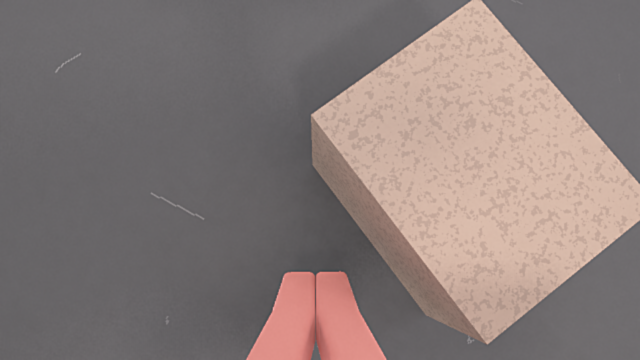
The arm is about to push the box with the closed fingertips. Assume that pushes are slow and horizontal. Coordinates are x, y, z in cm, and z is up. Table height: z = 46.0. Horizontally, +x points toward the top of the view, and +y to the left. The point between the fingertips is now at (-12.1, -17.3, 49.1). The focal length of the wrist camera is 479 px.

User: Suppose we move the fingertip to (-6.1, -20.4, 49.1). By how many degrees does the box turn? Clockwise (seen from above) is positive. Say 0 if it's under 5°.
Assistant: 31
